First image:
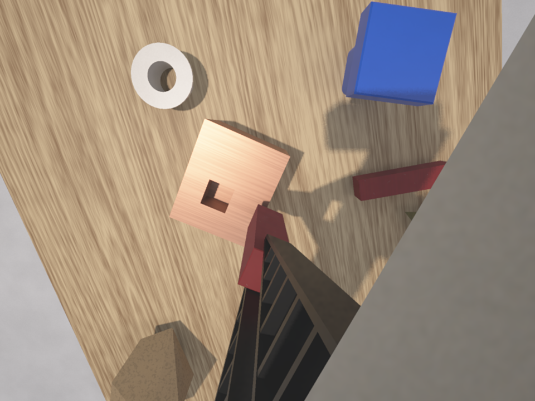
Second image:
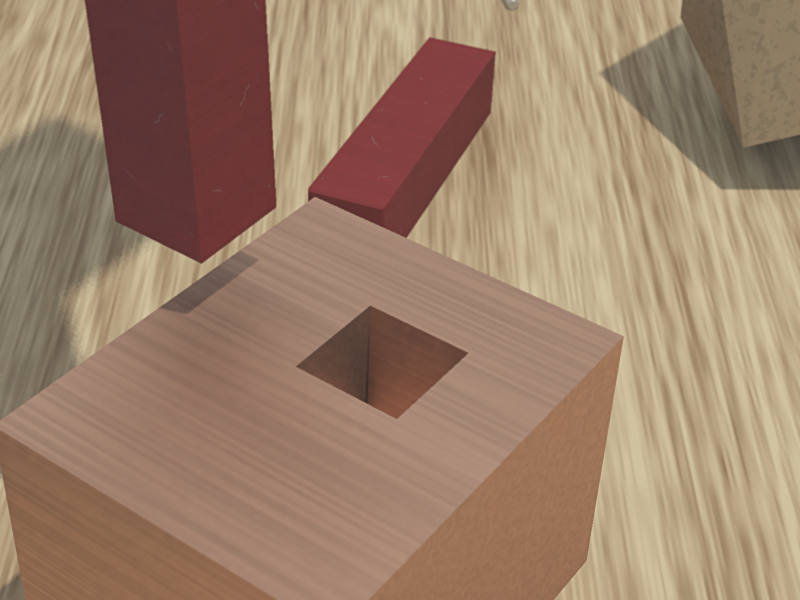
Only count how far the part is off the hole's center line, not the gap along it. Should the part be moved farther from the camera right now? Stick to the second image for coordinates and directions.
No

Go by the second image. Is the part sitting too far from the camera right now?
Yes

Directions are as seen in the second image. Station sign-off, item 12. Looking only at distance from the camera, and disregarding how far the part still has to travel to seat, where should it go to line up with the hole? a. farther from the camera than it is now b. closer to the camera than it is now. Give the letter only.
b

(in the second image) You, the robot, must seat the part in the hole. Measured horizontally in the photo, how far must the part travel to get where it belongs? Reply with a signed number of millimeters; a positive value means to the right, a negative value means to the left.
+26.9 mm

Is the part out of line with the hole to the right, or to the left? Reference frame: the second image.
left

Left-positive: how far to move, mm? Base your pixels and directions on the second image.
-26.9 mm

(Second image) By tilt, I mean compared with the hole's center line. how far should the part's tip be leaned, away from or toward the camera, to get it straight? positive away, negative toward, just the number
-2°
